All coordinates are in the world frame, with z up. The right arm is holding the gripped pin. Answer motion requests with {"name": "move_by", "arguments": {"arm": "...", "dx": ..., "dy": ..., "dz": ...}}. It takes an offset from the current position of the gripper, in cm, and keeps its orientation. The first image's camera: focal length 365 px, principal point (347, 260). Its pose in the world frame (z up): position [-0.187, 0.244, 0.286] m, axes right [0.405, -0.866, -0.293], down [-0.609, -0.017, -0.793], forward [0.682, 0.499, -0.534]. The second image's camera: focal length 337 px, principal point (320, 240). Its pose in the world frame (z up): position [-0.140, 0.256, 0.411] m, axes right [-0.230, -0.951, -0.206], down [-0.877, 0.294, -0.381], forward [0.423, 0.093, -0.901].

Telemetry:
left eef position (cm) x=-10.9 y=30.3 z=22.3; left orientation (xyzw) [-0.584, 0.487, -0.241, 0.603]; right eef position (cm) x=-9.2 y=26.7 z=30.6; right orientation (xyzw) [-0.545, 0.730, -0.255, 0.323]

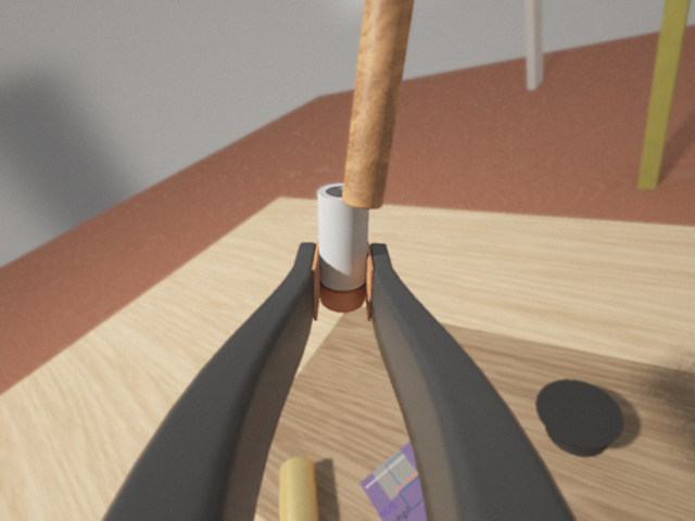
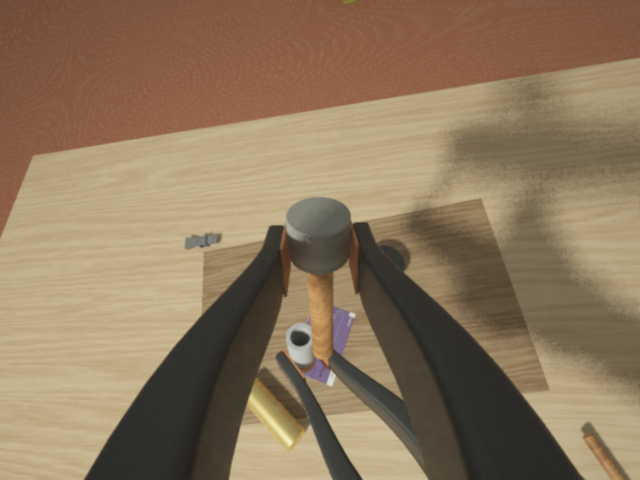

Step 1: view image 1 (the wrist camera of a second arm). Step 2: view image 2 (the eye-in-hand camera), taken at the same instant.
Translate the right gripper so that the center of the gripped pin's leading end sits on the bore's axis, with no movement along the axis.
{"name": "move_by", "arguments": {"arm": "right", "dx": 0.9, "dy": 0.9, "dz": 0.0}}
